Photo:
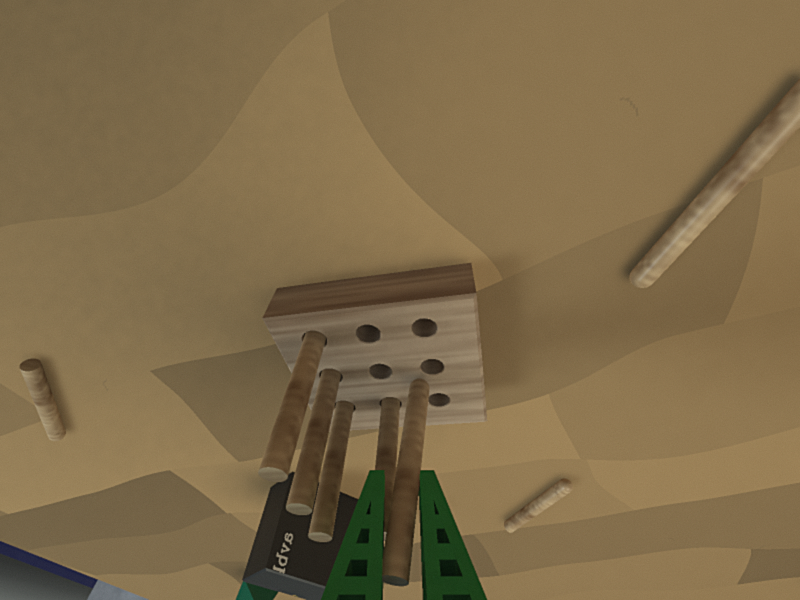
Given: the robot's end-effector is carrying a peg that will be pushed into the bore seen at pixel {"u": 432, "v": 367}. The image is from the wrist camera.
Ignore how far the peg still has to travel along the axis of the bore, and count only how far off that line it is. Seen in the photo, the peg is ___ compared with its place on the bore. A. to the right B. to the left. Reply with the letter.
B
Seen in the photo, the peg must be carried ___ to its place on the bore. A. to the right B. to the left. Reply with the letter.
A
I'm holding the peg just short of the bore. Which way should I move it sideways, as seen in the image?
Right.
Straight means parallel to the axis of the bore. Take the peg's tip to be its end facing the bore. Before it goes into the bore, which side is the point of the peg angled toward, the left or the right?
It's angled toward the right.
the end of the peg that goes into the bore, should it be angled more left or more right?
left
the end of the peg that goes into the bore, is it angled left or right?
right
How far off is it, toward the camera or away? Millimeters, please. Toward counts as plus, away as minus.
-5.4 mm
